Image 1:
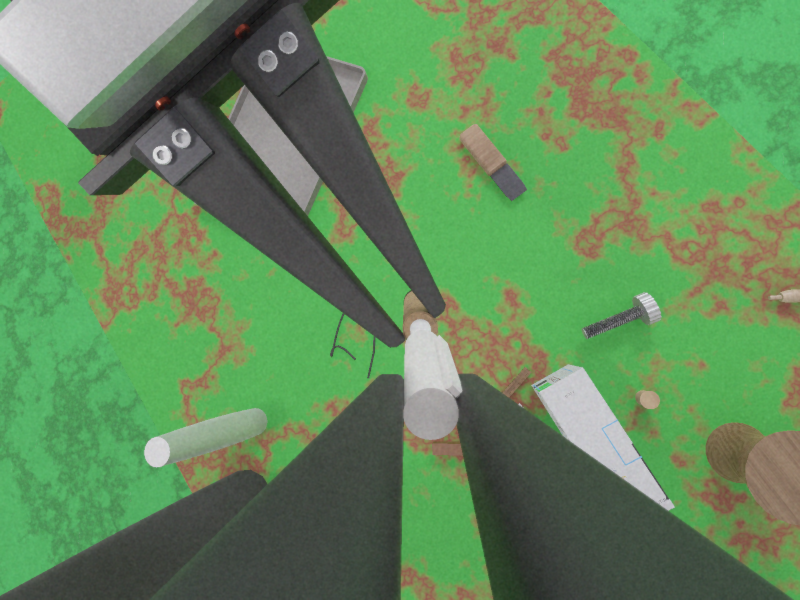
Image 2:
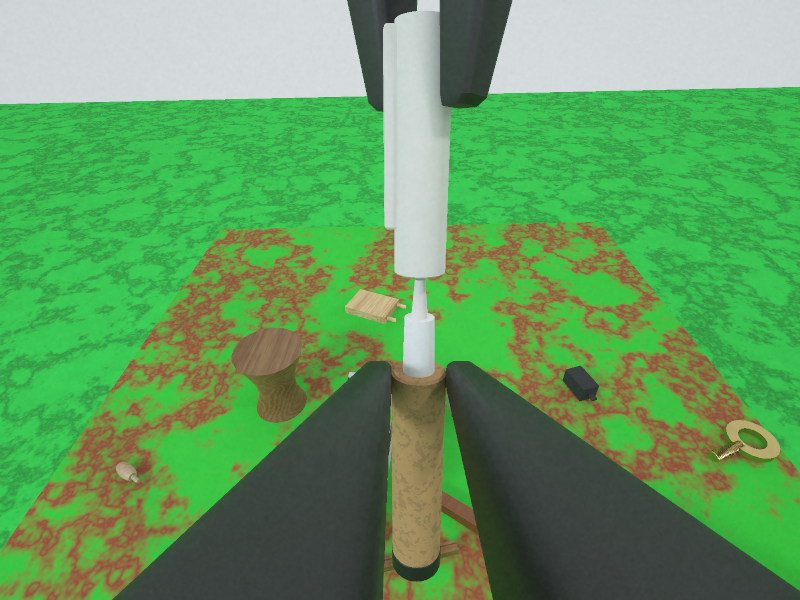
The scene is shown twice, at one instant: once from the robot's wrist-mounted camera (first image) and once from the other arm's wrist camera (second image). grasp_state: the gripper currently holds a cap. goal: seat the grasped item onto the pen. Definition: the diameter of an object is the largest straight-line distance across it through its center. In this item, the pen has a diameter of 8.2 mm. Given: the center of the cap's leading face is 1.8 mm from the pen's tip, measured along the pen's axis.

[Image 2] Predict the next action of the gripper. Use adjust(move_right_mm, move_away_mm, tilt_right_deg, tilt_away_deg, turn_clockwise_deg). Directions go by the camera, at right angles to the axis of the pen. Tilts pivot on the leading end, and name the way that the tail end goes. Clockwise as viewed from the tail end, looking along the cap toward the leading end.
adjust(0.1, 0.0, 0, 0, 0)
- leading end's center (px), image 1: (422, 347)
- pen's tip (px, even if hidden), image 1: (422, 345)
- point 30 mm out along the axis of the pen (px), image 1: (426, 375)
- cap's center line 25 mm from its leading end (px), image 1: (425, 371)
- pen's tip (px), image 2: (420, 279)
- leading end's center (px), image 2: (419, 272)
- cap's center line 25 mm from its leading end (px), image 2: (421, 162)
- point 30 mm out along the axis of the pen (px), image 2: (422, 146)
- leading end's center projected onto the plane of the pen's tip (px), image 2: (419, 279)
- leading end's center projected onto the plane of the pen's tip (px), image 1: (422, 345)
